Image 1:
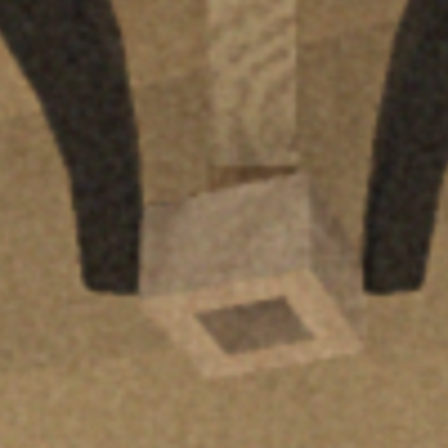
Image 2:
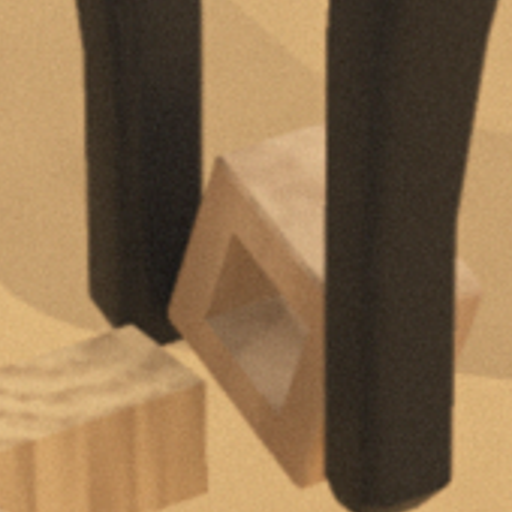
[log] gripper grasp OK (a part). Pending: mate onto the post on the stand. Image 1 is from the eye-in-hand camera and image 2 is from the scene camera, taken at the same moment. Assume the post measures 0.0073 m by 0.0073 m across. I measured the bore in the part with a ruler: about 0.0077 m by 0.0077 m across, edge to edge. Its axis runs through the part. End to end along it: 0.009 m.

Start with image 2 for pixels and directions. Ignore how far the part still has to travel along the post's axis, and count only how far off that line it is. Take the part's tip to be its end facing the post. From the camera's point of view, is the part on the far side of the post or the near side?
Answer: The near side
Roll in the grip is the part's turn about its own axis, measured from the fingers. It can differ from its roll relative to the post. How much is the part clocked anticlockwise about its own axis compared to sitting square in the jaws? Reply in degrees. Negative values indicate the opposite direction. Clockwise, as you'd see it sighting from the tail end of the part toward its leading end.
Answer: +22
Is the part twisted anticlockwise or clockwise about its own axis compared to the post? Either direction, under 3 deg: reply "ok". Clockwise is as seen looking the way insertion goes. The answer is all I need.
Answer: Anticlockwise
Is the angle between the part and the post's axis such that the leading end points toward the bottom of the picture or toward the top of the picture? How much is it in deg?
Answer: 0 deg
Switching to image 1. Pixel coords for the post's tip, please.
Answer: (251, 190)
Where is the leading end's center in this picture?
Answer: (254, 231)
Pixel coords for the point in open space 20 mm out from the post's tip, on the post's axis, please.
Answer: (252, 407)
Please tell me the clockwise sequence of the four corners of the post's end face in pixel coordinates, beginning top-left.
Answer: (207, 165), (296, 165), (294, 213), (208, 213)
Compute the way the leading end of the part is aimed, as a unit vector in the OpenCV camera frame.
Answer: [0.00, -0.95, 0.30]
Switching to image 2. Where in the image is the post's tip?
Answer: (169, 408)
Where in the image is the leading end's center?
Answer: (255, 324)
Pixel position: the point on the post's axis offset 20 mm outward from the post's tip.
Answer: (456, 310)
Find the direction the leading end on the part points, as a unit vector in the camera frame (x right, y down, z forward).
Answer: [-0.91, 0.24, -0.35]
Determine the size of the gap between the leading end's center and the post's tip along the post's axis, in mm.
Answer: 6.0 mm
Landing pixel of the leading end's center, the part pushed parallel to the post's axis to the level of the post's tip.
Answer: (167, 353)
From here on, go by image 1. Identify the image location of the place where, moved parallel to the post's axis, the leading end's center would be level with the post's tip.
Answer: (253, 166)
